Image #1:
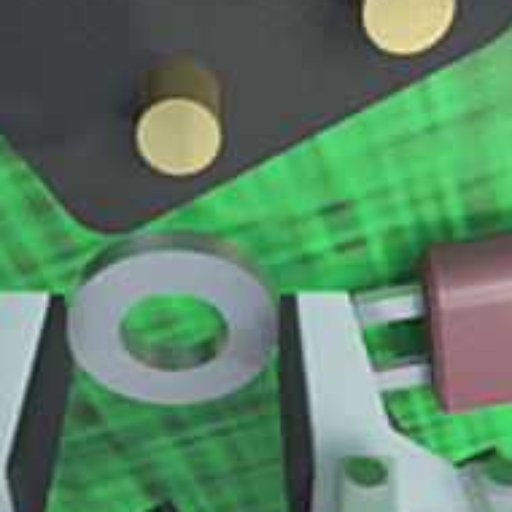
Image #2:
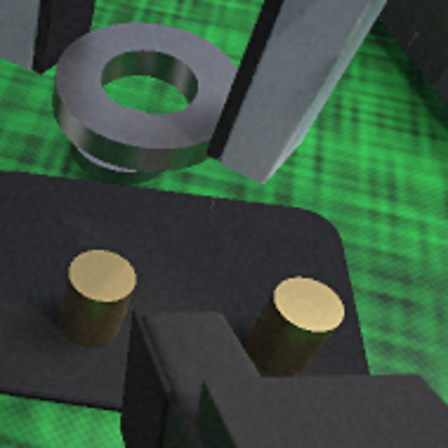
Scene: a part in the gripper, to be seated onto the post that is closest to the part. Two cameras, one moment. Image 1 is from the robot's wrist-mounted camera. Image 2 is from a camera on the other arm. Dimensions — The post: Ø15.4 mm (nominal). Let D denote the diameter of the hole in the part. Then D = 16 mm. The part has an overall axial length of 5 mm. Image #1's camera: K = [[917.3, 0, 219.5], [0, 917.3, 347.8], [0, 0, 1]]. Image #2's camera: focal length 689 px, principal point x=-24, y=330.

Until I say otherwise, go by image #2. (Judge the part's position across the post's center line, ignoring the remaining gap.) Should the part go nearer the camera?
No
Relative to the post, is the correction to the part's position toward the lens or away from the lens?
Away from the lens
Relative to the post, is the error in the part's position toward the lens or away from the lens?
Toward the lens
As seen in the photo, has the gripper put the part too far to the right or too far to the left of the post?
It has put it too far to the left.
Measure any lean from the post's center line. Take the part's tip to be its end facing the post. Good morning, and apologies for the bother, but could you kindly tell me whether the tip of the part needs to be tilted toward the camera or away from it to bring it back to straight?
Toward
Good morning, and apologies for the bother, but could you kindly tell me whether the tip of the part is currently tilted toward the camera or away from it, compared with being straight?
Away
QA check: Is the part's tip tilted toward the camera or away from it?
The tip is tilted 5° away from the camera.
